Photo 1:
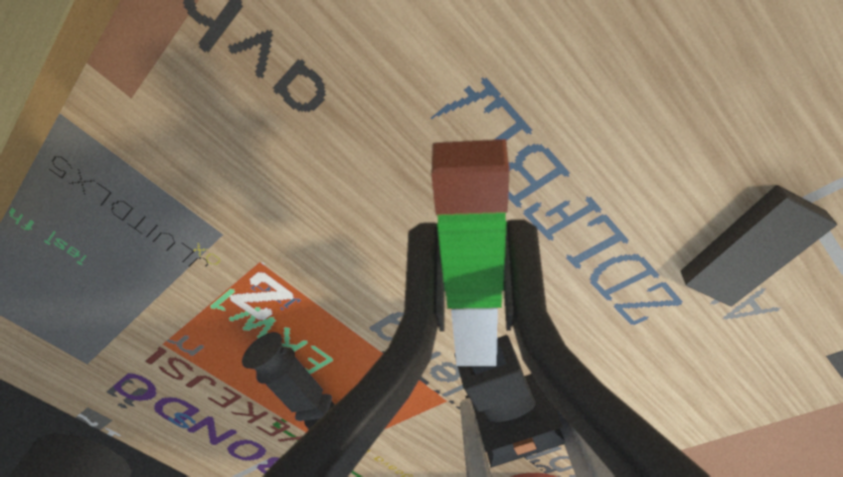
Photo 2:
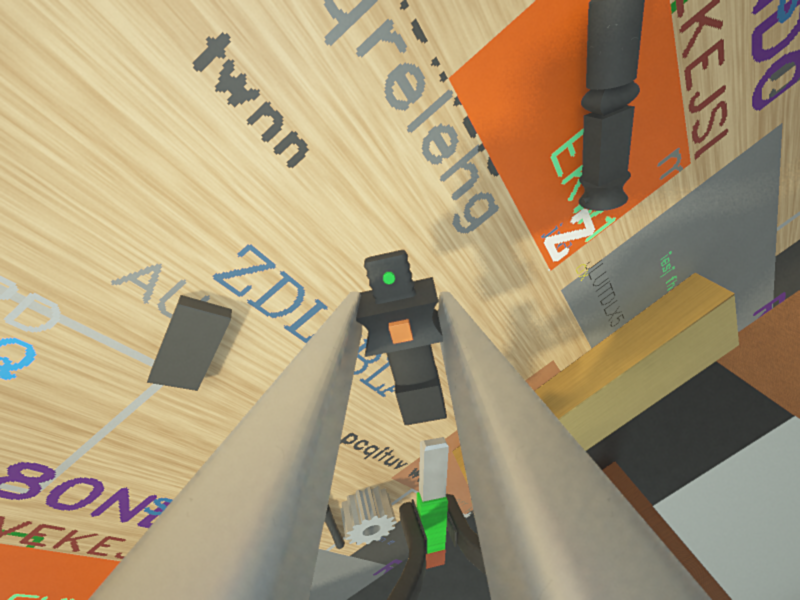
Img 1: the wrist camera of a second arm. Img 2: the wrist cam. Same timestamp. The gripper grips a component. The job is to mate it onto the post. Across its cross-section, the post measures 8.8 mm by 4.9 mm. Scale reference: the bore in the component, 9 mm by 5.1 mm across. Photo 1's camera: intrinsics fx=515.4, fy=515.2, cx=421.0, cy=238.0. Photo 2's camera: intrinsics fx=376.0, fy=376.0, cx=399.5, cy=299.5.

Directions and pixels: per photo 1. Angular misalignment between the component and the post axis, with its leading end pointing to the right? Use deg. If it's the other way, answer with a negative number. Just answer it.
-13.3

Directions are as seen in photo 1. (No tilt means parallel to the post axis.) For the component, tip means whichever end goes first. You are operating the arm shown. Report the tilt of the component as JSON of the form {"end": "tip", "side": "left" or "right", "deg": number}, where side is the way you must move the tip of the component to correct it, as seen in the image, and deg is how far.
{"end": "tip", "side": "right", "deg": 13.3}

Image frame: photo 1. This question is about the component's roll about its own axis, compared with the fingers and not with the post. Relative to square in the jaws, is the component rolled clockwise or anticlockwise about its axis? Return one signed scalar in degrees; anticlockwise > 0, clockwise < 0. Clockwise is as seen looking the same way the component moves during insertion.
0.4

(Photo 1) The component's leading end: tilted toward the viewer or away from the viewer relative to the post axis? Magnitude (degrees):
away, 0.2 degrees

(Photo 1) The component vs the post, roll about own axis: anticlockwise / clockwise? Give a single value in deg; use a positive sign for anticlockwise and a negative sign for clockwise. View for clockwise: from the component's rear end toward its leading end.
-13.5

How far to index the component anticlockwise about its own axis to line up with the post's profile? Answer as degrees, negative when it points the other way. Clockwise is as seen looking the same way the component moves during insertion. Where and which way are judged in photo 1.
13.5

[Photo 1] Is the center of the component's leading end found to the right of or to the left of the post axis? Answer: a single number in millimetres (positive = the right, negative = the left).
2.4

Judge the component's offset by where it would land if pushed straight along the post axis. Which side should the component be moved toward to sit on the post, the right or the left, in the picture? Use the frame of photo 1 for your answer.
left

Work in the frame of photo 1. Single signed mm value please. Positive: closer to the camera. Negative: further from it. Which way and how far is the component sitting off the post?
-4.3

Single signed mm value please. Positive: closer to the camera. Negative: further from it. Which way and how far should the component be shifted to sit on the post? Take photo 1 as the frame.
4.3
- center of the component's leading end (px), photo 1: [486, 360]
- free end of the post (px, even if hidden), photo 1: [475, 357]
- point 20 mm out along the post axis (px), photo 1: [477, 393]
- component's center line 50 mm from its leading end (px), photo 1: [522, 432]
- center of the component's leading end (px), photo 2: [424, 411]
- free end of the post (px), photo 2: [434, 441]
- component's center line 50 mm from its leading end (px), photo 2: [391, 281]
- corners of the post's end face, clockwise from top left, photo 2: [423, 440], [442, 437], [445, 443], [426, 446]
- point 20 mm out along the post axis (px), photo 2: [436, 393]
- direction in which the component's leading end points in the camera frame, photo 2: [0.22, 0.88, 0.42]
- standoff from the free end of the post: 10.0 mm
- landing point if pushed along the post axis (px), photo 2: [424, 434]
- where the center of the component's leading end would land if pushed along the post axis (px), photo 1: [486, 341]

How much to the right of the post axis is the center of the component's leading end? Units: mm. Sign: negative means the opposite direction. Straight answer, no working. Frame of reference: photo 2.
-3.7

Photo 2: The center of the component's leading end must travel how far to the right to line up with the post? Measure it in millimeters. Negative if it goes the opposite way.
3.7

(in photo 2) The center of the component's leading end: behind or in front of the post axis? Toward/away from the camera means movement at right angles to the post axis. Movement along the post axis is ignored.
behind

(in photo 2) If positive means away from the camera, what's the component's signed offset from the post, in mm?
+3.2 mm
